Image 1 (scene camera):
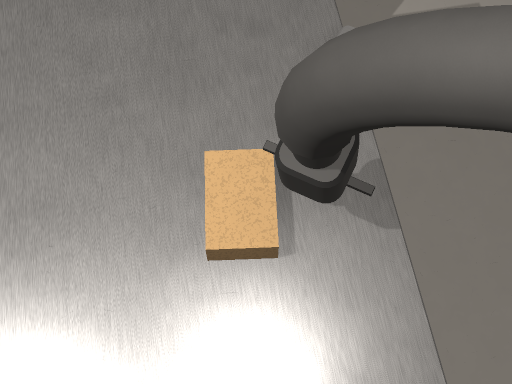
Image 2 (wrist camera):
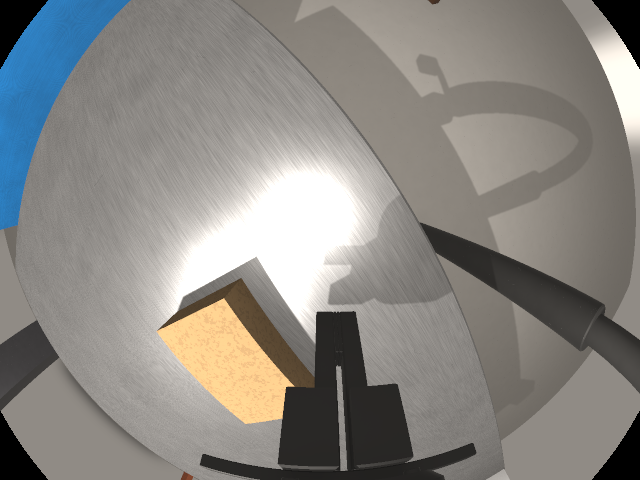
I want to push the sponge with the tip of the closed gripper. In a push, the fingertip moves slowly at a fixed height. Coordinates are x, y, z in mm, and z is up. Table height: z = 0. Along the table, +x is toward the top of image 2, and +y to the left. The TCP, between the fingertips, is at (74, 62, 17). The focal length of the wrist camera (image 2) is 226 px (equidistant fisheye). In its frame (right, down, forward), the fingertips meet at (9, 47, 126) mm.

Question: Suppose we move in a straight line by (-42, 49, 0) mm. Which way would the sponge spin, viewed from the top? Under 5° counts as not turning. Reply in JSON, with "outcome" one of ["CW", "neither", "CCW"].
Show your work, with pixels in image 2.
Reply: The push goes from (335, 319) to (262, 366).
In image 2, it goes mostly left.
The center of mass is at (241, 364).
The push's line passes below the center of mass.
Pushing left, below the center of mass, turns it clockwise.
Answer: {"outcome": "CW"}

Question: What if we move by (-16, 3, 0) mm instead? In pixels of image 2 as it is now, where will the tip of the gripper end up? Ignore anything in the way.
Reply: (329, 340)

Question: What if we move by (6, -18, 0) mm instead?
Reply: (367, 309)

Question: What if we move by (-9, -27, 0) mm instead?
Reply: (378, 329)

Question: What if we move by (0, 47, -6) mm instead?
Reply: (259, 312)

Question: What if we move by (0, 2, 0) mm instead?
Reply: (331, 319)
